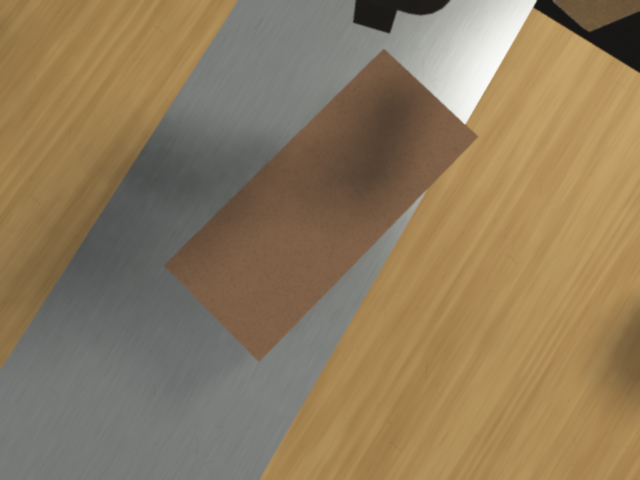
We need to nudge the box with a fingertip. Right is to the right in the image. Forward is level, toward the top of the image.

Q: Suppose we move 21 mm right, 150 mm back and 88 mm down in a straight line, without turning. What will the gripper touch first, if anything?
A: The box
